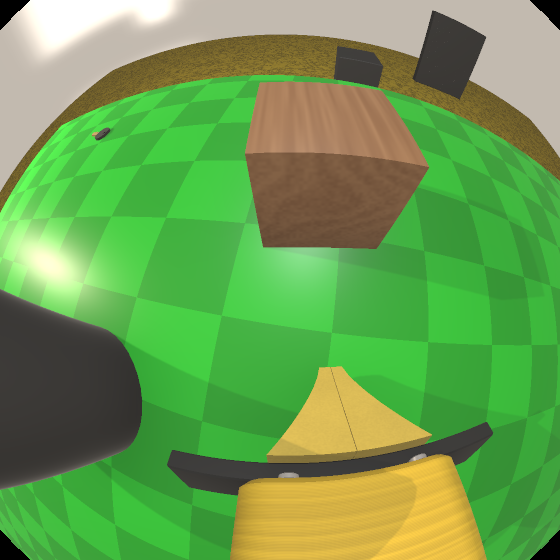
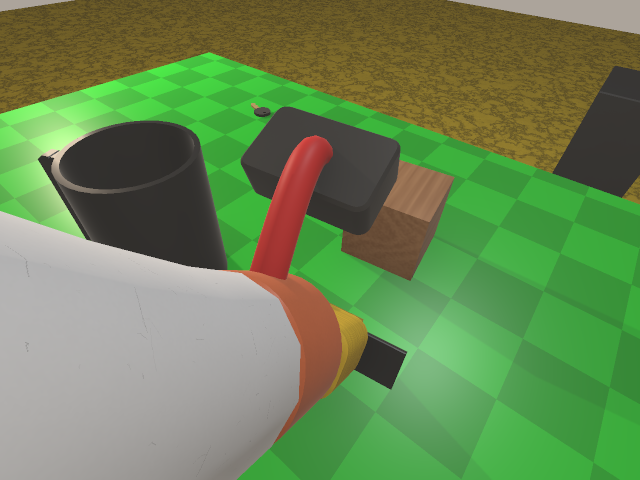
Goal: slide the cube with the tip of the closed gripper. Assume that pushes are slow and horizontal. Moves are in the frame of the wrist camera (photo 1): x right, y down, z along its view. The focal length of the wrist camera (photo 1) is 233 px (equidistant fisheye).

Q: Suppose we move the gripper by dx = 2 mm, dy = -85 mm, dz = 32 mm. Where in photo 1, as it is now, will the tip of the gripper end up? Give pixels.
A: [320, 196]

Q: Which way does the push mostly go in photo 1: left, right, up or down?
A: up

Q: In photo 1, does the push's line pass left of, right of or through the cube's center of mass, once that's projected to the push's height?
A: Through it

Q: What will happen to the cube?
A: It slides along with almost no turn.
